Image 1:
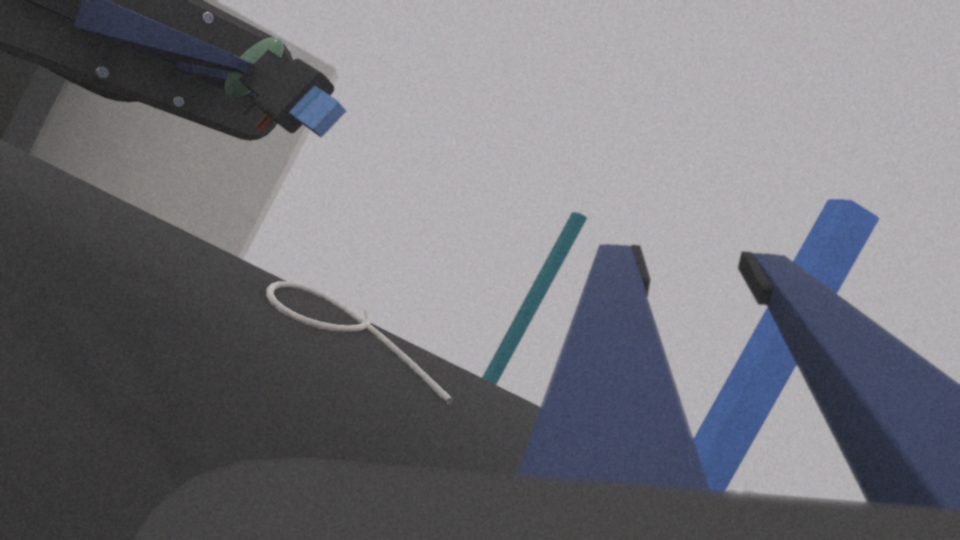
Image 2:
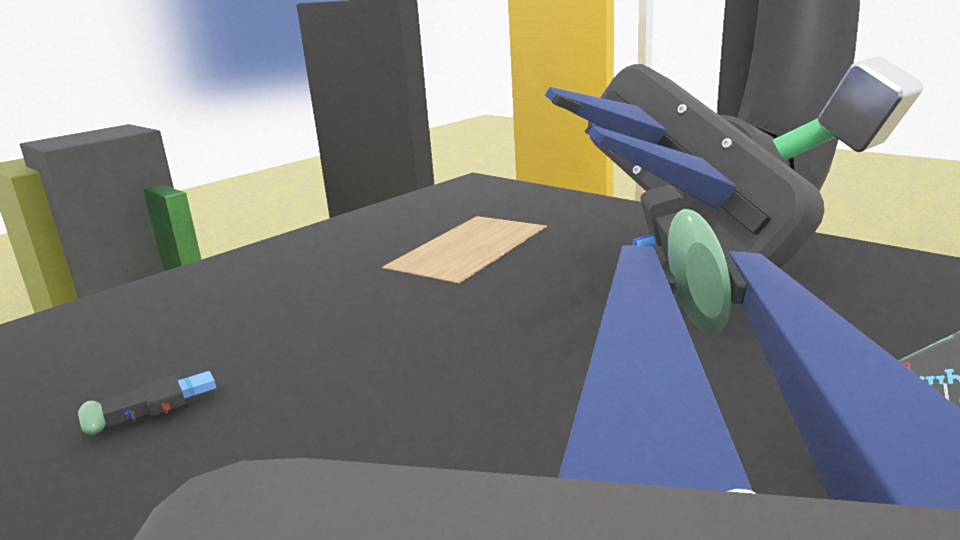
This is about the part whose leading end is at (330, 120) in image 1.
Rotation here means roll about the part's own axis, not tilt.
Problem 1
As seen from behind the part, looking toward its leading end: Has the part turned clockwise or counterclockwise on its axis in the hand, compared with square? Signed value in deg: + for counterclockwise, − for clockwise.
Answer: 20.5

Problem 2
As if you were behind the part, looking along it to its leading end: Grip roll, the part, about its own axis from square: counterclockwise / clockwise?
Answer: Counterclockwise

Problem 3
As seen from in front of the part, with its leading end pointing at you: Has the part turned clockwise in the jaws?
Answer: Yes

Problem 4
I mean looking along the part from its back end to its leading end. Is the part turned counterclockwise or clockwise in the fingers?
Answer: Counterclockwise
